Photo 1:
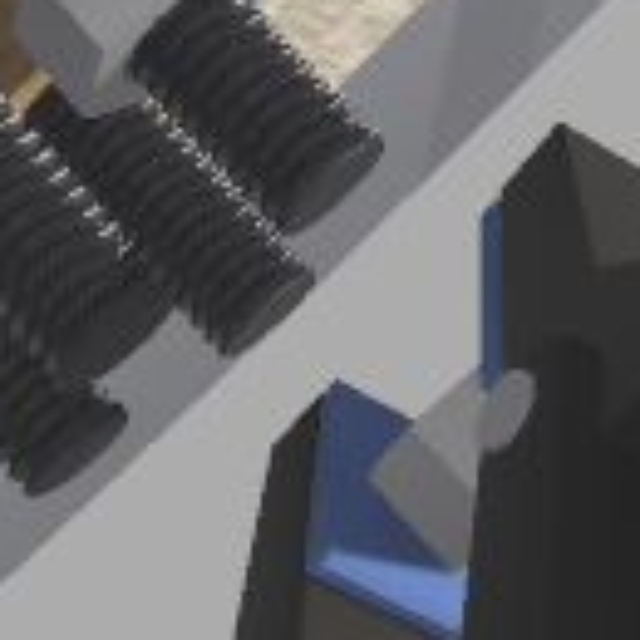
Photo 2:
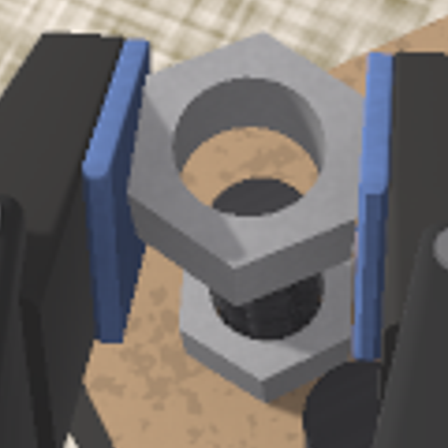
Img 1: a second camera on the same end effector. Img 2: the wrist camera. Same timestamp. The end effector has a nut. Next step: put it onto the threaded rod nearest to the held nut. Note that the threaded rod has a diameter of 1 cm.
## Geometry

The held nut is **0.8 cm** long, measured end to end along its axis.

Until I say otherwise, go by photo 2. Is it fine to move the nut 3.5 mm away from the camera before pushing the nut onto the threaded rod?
No. Swing the nut's tail end 2° left, pivoting on its leading end. Then make that move, and guide it straight on.
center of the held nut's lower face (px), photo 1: (475, 380)
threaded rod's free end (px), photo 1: (333, 190)
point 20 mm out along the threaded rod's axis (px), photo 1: (544, 407)
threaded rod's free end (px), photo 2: (260, 227)
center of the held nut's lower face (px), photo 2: (250, 192)
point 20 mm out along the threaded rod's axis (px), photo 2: (249, 127)
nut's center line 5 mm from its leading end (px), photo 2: (249, 165)
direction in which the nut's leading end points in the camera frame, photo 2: [-0.09, 0.55, 0.83]
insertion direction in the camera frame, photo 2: [-0.06, 0.55, 0.83]
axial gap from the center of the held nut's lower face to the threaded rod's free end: 16.0 mm
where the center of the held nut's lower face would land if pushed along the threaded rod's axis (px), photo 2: (259, 265)
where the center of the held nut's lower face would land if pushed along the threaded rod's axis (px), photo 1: (305, 203)
